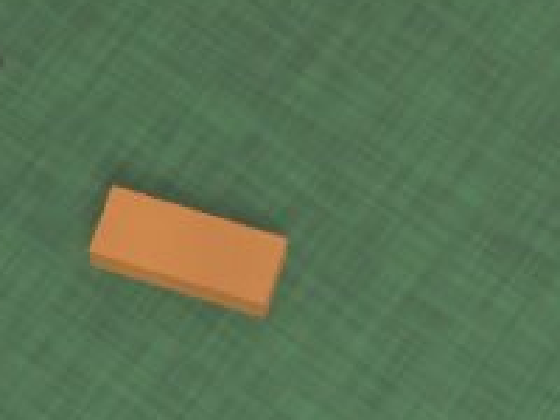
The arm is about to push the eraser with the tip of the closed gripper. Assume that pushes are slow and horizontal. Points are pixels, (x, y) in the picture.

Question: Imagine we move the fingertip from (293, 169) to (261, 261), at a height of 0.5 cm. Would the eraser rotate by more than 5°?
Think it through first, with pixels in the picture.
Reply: In the picture, it goes mostly down.
The center of mass is at (188, 251).
The push's line passes right of the center of mass.
Pushing down, right of the center of mass, turns it clockwise.
Answer: Yes.
